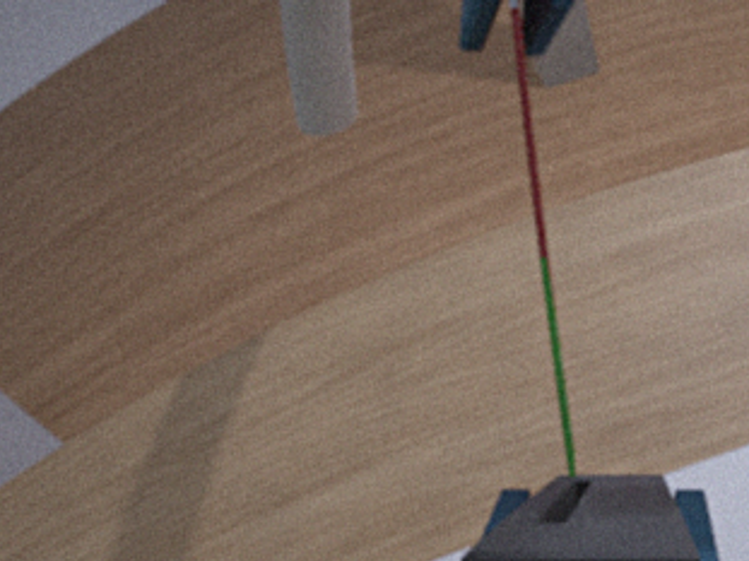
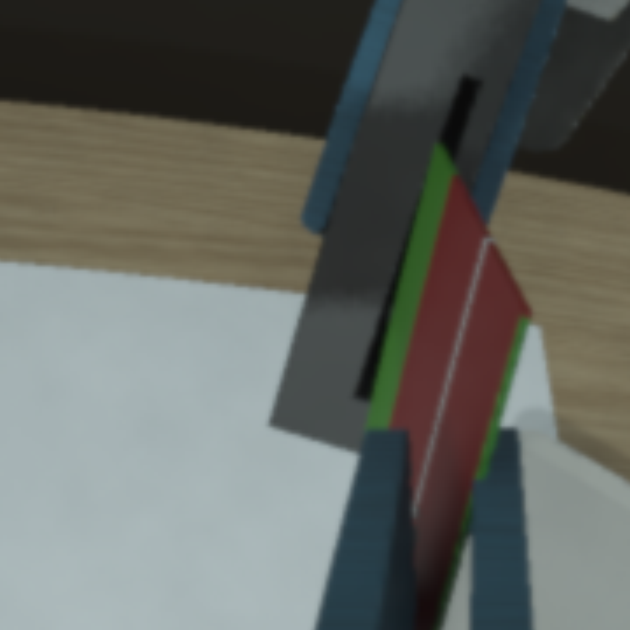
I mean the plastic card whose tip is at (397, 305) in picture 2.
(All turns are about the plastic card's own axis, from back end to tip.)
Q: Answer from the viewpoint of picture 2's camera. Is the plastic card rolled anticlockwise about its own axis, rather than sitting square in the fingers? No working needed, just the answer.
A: no
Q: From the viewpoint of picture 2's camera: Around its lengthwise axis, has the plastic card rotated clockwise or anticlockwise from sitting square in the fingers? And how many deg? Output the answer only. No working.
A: clockwise, 15°
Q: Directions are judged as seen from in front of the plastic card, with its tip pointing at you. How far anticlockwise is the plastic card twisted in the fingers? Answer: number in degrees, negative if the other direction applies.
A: +15
